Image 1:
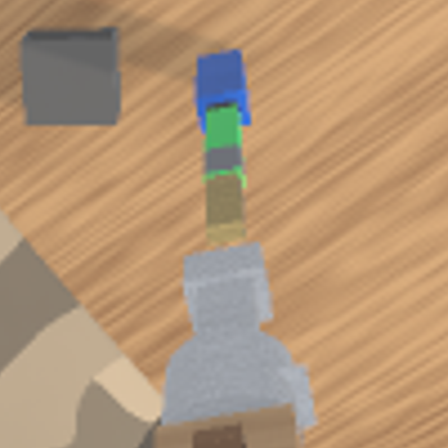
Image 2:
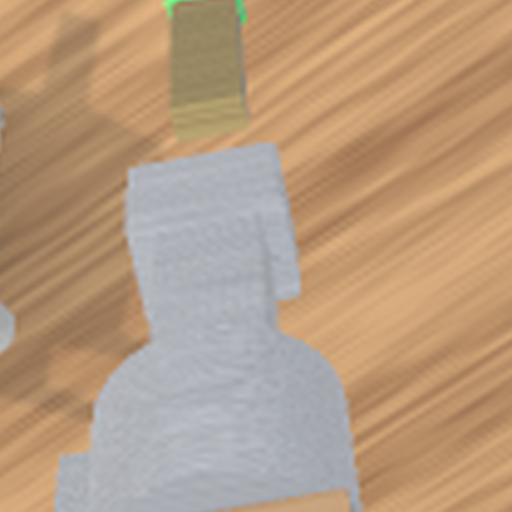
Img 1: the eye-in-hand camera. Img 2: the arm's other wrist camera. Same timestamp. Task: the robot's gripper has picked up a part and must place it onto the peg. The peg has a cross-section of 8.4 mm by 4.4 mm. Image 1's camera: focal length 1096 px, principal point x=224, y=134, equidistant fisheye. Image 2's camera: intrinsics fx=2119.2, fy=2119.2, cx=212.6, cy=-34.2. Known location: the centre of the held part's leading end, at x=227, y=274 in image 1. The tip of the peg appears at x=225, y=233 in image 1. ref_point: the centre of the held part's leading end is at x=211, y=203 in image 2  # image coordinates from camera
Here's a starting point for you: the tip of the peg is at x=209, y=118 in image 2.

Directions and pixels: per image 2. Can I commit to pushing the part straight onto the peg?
Yes. It's lined up and straight, so slide it straight on.
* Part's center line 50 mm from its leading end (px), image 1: x=230, y=402
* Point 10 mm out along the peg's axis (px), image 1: x=226, y=251
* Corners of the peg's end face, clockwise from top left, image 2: x=169, y=108, x=242, y=94, x=249, y=128, x=177, y=142
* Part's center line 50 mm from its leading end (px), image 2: x=221, y=478
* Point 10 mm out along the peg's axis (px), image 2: x=210, y=156
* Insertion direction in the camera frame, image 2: [-0.02, -0.34, 0.94]
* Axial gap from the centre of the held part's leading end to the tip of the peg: 21.5 mm
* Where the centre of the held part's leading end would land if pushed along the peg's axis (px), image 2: x=208, y=118
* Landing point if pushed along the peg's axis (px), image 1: x=226, y=233
